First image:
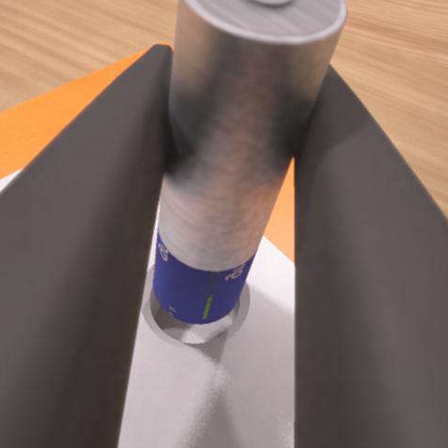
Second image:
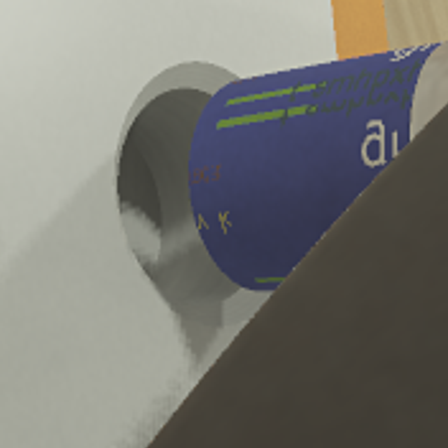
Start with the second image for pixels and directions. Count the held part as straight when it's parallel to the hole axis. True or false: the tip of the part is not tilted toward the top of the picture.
False

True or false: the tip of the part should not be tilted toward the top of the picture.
True

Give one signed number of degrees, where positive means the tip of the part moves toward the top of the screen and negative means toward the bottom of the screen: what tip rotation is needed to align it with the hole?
-2

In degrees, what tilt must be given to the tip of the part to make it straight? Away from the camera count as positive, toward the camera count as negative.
+4°

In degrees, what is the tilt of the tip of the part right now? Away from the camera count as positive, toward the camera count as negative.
-4°
